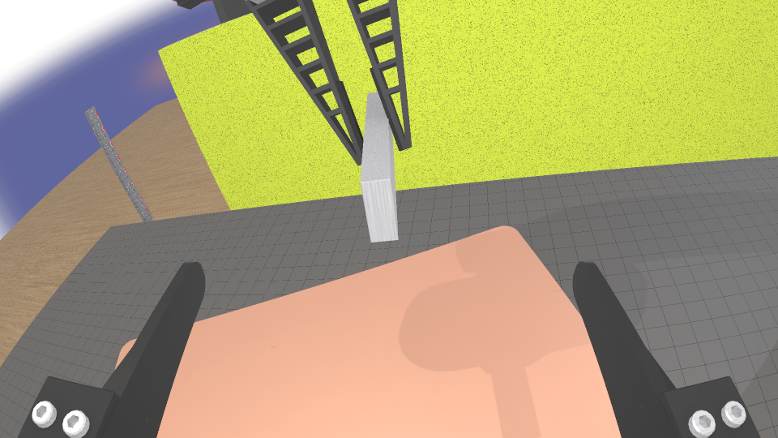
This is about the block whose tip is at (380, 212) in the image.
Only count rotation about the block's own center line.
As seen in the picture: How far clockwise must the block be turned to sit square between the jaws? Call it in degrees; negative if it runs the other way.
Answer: -15
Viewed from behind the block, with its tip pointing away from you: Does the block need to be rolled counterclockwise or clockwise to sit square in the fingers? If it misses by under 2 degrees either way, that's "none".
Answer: Clockwise
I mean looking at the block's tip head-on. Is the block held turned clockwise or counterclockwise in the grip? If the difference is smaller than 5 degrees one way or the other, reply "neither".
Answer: Clockwise
